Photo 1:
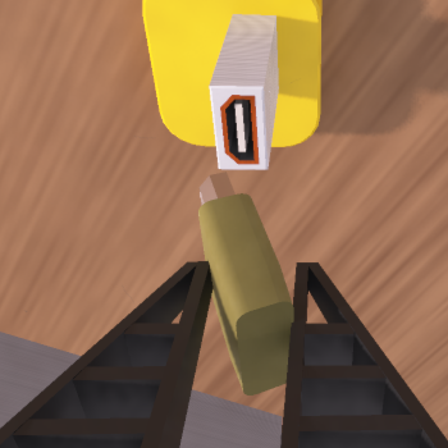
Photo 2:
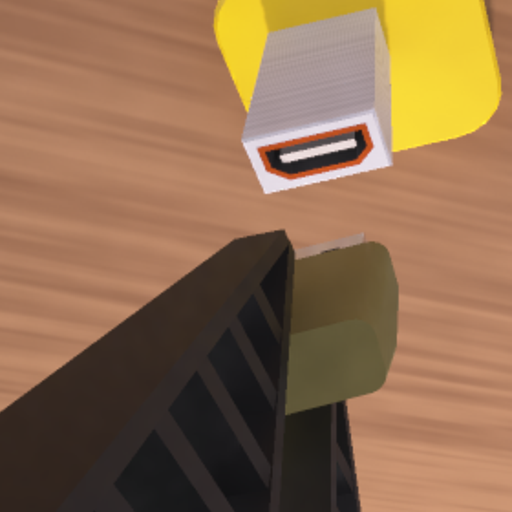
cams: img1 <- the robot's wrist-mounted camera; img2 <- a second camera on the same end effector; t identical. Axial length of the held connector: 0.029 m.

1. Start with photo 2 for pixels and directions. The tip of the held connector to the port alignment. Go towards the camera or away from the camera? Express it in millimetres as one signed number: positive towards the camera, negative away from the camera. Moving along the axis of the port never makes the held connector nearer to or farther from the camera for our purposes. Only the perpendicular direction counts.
+1

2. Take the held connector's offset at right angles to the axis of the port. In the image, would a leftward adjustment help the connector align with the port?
Yes

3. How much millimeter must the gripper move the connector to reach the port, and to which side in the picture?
1 mm to the left

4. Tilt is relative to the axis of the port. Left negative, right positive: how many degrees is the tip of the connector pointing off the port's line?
5°

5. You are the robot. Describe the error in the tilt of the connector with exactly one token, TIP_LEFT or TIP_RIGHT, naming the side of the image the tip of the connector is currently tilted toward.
TIP_RIGHT

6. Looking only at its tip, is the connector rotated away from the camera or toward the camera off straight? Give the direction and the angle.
Away from the camera, 21°
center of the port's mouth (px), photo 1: (239, 130)
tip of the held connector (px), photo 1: (215, 205)
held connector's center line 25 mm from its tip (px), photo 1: (257, 324)
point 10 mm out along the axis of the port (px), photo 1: (233, 160)
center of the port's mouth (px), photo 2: (318, 154)
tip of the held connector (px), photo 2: (314, 262)
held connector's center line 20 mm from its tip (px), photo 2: (291, 332)
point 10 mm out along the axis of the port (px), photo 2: (313, 195)
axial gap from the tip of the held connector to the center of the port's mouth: 22 mm
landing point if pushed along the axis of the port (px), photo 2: (324, 161)
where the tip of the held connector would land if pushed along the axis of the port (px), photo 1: (232, 132)
